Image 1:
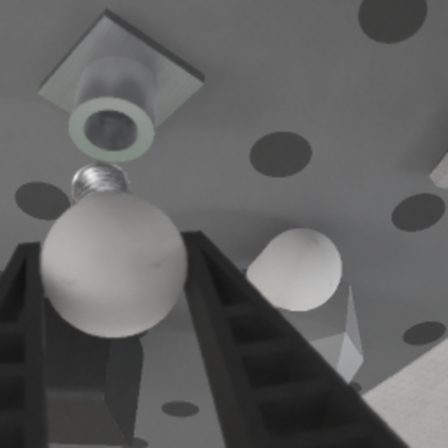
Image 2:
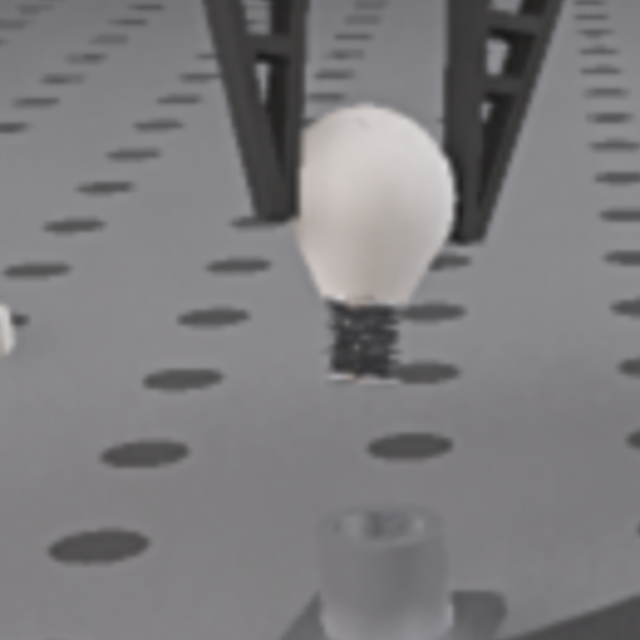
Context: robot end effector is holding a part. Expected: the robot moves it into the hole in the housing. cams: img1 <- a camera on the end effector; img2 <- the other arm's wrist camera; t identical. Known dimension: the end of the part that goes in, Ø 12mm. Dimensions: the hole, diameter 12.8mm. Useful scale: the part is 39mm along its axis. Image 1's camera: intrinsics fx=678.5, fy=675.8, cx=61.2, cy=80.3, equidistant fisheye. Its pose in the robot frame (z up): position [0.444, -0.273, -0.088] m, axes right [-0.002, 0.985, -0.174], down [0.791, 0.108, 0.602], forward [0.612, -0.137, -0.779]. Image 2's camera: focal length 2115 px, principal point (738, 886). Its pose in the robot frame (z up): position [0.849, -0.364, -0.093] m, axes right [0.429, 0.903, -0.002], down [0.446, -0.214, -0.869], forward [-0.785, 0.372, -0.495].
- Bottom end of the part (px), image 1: (100, 184)
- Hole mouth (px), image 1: (111, 131)
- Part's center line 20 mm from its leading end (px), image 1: (109, 242)
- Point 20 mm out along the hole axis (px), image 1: (99, 193)
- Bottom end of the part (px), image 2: (361, 384)
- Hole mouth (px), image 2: (380, 525)
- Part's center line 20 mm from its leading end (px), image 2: (366, 244)
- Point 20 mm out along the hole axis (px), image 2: (368, 396)
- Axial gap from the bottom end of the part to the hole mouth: 20.8 mm
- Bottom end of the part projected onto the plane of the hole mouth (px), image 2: (373, 517)
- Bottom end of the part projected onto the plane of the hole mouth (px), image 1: (112, 118)
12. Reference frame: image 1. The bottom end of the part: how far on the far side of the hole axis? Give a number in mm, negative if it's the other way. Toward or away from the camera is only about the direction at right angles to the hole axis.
-3.7
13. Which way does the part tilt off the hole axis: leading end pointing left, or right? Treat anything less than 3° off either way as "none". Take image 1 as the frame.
Left
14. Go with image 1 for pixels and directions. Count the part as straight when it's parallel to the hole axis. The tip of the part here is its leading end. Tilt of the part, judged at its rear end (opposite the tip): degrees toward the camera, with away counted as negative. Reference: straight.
16.2°
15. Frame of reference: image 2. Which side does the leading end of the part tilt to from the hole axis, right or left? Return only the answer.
Left
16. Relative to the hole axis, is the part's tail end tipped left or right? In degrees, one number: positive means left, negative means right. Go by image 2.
-7.5
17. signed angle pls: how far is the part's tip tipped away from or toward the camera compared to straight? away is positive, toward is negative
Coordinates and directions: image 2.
-17.8°
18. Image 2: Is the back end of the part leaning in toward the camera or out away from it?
away
